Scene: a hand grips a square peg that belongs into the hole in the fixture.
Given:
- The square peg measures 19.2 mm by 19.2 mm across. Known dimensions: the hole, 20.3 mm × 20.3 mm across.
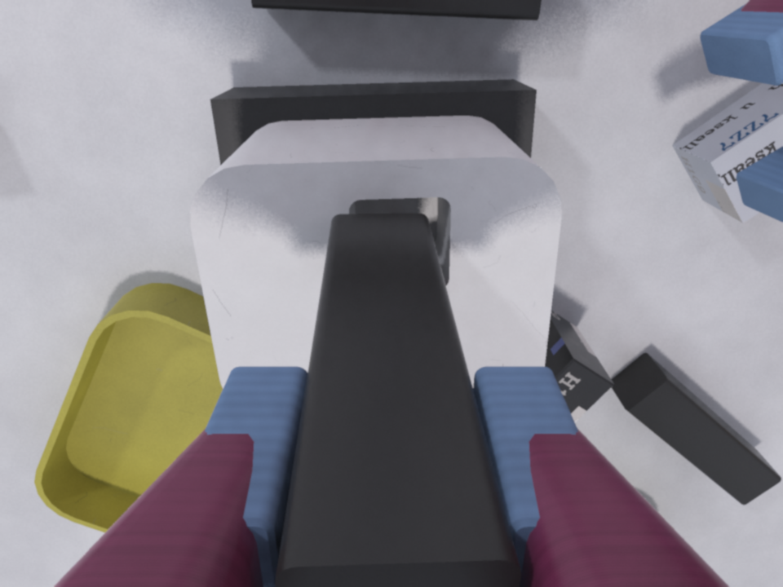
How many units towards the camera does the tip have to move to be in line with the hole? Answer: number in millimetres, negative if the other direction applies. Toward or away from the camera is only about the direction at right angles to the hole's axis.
1
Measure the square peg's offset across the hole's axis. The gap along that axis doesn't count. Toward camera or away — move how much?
1 mm toward the camera.
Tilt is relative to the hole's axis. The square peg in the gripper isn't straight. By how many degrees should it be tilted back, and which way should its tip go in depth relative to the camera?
2.2°, tip away from the camera
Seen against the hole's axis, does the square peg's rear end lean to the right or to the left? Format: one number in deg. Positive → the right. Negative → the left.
0.5
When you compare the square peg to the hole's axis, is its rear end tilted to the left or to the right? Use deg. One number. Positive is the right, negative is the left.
0.5
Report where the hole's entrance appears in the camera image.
(400, 246)
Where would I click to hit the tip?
(380, 258)
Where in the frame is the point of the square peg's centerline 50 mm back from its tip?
(388, 426)
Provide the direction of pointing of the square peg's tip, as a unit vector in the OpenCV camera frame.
[-0.04, -0.47, 0.88]
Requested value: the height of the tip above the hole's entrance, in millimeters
2 mm
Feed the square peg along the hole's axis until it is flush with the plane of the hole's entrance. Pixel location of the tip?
(380, 253)
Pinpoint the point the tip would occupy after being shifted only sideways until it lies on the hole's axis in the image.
(401, 250)
